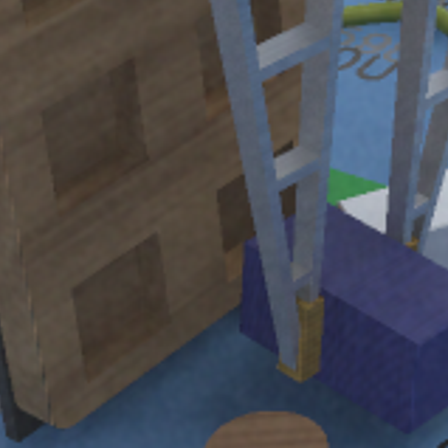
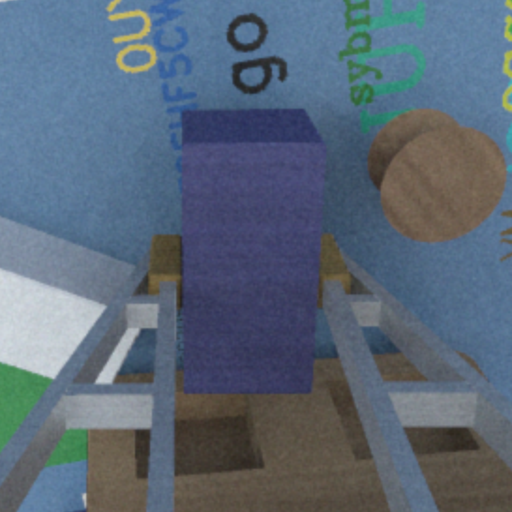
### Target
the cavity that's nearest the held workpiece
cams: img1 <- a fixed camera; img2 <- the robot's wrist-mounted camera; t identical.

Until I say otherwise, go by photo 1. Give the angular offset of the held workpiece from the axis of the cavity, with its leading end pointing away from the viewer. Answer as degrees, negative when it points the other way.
-3

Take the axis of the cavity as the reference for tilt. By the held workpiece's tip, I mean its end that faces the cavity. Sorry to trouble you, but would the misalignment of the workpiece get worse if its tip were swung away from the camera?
No

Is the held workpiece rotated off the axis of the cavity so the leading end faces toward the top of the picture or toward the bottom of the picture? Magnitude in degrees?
5 deg up

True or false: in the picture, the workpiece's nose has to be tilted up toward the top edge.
False

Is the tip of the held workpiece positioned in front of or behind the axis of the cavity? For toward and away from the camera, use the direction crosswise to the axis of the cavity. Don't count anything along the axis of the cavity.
In front

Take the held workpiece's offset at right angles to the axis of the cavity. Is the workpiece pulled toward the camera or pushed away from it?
pulled

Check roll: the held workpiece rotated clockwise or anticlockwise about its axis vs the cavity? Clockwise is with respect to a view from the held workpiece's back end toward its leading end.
Clockwise
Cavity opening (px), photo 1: (260, 211)
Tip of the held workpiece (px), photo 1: (278, 264)
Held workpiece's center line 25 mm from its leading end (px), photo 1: (356, 309)
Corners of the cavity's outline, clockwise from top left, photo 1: (216, 191), (293, 139), (301, 230), (227, 283)
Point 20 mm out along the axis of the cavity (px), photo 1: (321, 238)
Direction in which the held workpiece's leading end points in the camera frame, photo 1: [-0.79, -0.40, 0.46]
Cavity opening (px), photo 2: (194, 429)
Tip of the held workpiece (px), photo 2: (243, 361)
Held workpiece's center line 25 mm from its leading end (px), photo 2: (245, 258)
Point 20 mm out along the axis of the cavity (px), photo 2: (192, 358)
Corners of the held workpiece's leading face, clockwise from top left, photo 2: (186, 333), (292, 332), (308, 393), (186, 394)
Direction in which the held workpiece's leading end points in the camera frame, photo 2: [0.01, 0.93, 0.37]
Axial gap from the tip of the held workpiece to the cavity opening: 0.0161 m
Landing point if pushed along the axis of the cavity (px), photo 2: (243, 418)
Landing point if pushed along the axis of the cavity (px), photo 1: (229, 241)
